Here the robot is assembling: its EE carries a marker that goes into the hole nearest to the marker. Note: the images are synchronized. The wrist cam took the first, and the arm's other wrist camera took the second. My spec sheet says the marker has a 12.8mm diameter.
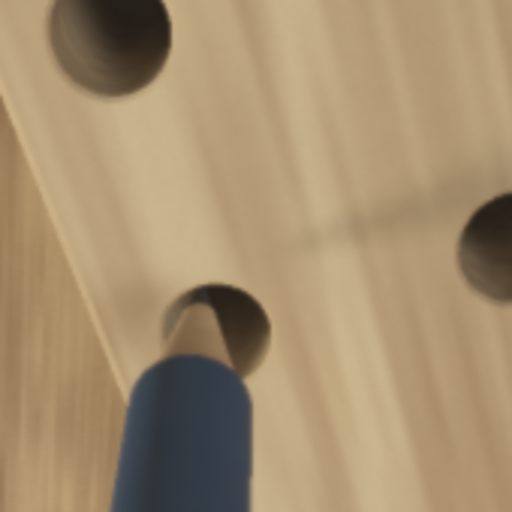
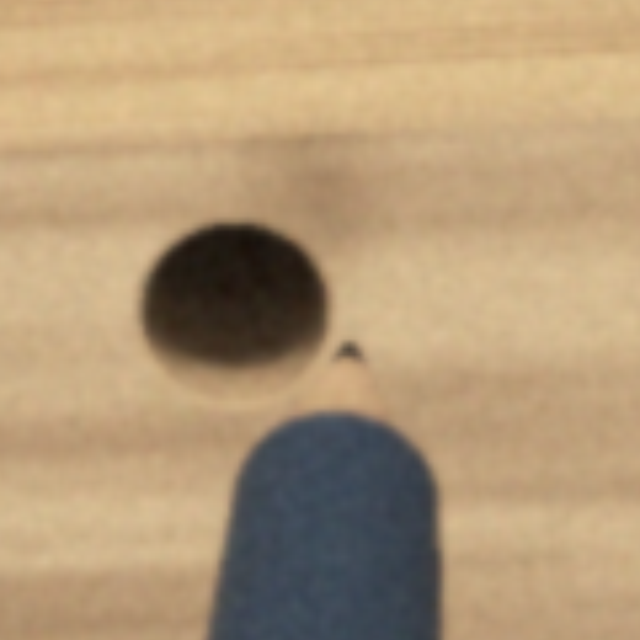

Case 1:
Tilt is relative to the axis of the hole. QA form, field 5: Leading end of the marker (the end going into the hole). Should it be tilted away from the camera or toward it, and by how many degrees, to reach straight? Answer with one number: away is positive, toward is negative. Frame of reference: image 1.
2°

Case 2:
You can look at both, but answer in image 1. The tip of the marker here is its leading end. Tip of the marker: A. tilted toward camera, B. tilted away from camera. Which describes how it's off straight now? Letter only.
A

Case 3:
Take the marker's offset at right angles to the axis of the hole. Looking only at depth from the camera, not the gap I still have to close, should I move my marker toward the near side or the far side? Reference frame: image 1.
Toward the far side.

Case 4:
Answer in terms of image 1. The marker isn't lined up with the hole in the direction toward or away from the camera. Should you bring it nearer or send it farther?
Farther

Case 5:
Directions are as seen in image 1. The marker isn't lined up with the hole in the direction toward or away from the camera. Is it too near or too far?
Too near

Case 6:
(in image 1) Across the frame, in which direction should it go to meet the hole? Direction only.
right
